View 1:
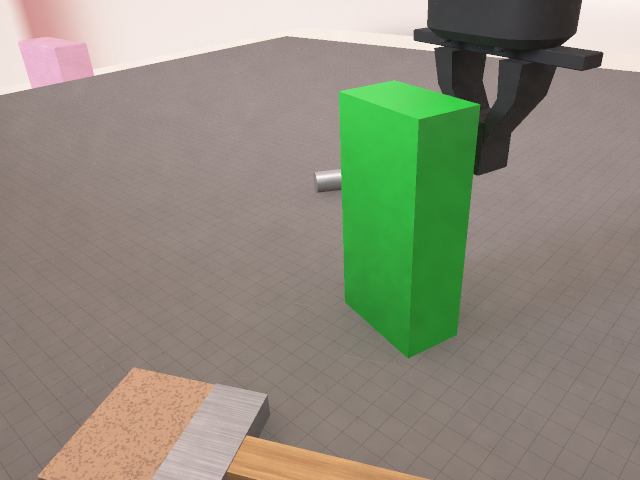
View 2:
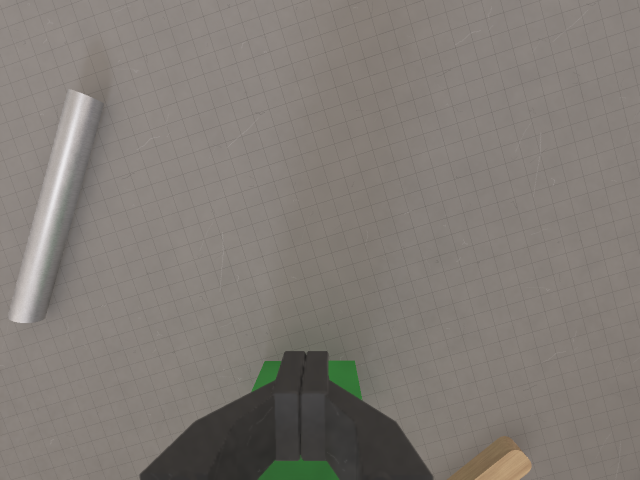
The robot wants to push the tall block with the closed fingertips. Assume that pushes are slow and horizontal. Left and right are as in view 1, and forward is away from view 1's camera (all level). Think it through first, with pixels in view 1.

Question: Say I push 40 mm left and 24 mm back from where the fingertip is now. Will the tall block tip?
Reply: Center of mass: (401, 220)
Path: (480, 166) to (412, 188)
The push is 81 mm up, and the edge of the base is 17 mm past the center of mass.
Tipping takes table friction over about 0.2, and most tables have more.
Answer: Yes.
